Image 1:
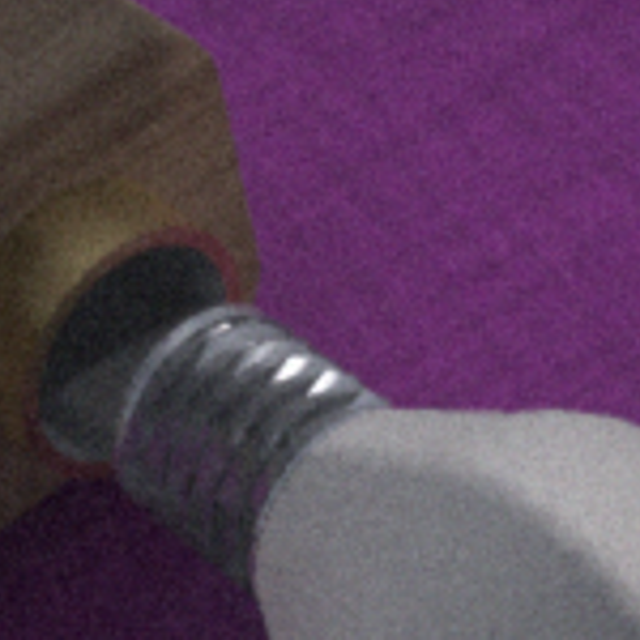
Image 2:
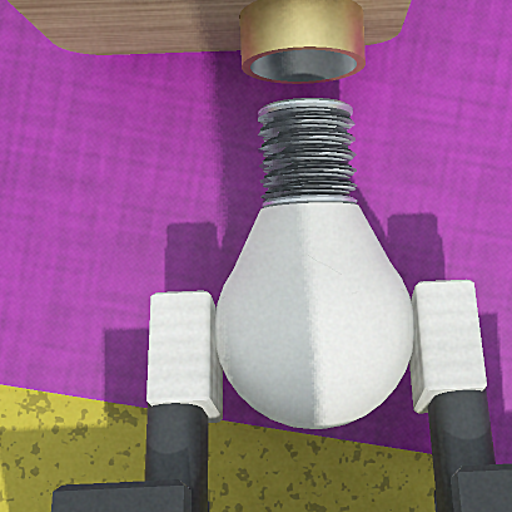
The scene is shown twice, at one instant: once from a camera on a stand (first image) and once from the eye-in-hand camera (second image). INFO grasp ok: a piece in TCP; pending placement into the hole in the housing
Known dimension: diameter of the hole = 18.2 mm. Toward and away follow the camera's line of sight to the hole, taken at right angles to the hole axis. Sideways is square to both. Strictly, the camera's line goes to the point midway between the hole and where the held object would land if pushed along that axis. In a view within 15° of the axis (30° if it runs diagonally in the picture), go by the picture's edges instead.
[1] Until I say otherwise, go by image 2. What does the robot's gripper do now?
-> It's lined up and straight, so slide it straight in.
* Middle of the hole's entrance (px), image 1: [135, 353]
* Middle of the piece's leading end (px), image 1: [195, 401]
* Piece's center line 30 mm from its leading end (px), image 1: [474, 617]
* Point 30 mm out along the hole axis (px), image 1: [401, 560]
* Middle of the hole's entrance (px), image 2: [303, 66]
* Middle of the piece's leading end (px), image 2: [305, 109]
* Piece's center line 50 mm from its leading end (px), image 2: [317, 399]
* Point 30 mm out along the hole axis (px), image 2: [311, 241]
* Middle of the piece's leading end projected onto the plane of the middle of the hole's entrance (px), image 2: [303, 67]
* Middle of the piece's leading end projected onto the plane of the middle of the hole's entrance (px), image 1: [135, 354]
